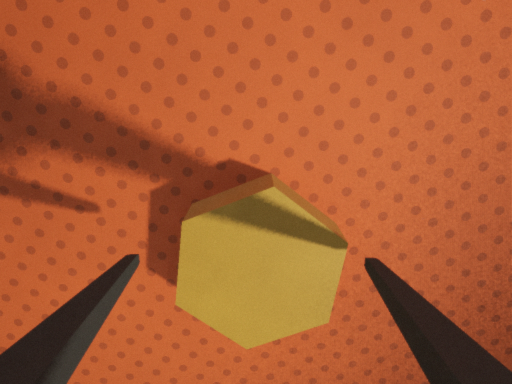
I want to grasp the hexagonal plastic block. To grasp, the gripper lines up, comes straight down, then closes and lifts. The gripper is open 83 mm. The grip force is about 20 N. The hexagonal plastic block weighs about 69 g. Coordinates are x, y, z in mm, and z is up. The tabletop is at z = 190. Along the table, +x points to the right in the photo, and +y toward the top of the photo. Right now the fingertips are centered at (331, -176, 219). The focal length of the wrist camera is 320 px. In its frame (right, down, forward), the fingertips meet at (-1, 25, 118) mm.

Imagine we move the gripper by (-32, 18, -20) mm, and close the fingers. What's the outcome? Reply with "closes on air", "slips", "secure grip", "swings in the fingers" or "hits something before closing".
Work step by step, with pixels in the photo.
Open fingertips: (73, 194) and (275, 197)
Their height above the table: 9 mm
Way in: a finger hits the hexagonal plastic block at (285, 211).
Answer: hits something before closing

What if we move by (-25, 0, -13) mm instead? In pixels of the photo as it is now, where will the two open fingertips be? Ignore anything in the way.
(88, 242) and (292, 245)

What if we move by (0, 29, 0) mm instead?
(130, 183) and (372, 187)
